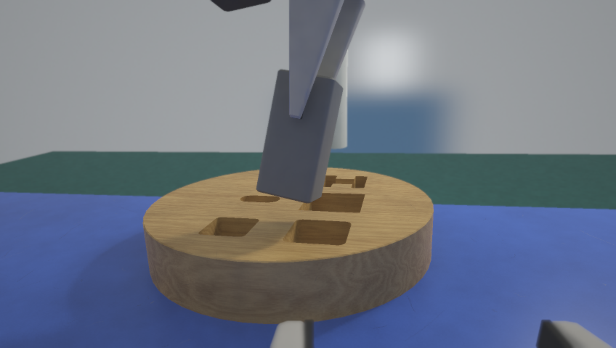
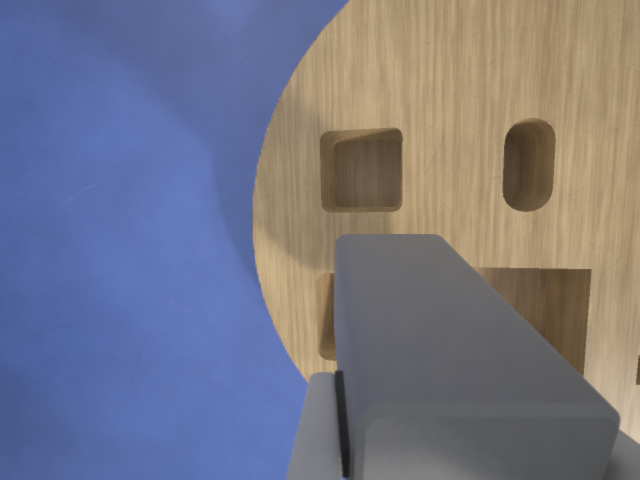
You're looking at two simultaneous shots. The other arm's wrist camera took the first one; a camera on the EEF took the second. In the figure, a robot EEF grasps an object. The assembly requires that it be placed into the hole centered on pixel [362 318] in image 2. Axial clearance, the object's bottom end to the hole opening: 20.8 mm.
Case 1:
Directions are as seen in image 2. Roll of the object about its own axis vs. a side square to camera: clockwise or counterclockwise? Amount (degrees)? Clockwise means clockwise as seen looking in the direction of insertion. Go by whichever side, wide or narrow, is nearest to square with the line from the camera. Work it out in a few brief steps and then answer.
Across its tip, its midline runs from (337, 283) to (436, 283)
Square to the camera, that would run from (341, 300) to (434, 265)
So it's rolled about 23° clockwise
Final answer: 23° clockwise

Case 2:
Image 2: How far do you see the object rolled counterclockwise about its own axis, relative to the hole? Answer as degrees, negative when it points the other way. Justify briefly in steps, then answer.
Across its tip, its midline runs from (337, 283) to (436, 283)
Matched to the hole, that would run from (337, 285) to (436, 281)
So it's rolled about 2° clockwise
Final answer: -2

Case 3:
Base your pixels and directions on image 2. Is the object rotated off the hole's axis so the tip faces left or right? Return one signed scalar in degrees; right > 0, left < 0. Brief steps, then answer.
Tip at (386, 283)
50 mm back along its center line: (425, 380)
If it were straight, that would be at (382, 341)
The difference has a component of 50.2 px right
At about 4.64 px/mm, that's 50.2 / 4.64 = 10.8 mm
Its back end leans asin(10.8 / 50) = 12° that way, so its tip points left
Final answer: -12

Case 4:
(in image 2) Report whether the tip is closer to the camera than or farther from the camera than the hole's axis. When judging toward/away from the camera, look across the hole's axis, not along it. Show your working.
Image 2: tip at (386, 283), hole at (362, 318)
Image 1: tip at (289, 194), hole at (318, 231)
Let g be the gap along the axis, d the offset away from image 2's camera, and s the offset to the right in image 2
s ≈ 7.0 mm
In image 2 it looks -14.2 mm out along the axis: 0.36 g + 0.93 d - 0.06 s = -14.2
In image 1 it looks 24.8 mm out along the axis: 0.92 g - 0.14 d + 0.36 s = 24.8
Solving: g = 20.7 mm, d = -22.8 mm
Final answer: Closer

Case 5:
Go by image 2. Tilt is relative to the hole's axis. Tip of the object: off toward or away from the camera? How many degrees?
Toward, 9°

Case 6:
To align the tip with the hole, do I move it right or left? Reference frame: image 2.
Left

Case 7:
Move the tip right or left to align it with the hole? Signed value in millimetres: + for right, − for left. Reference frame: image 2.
-7.0

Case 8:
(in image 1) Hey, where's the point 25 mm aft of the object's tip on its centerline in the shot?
(296, 158)

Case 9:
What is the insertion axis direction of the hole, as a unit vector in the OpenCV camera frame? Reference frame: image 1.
[0.03, 0.97, 0.25]

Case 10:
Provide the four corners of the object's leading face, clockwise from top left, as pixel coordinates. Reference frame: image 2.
(338, 236), (441, 236), (431, 326), (336, 326)

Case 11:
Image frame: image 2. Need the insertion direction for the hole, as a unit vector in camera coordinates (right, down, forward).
[0.20, -0.14, 0.97]

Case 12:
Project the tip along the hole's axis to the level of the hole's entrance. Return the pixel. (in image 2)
(387, 270)

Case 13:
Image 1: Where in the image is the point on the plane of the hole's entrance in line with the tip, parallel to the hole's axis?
(291, 223)

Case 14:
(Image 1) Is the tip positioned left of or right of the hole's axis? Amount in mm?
18.2 mm left

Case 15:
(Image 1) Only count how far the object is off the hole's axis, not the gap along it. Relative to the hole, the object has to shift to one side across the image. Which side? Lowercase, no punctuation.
right
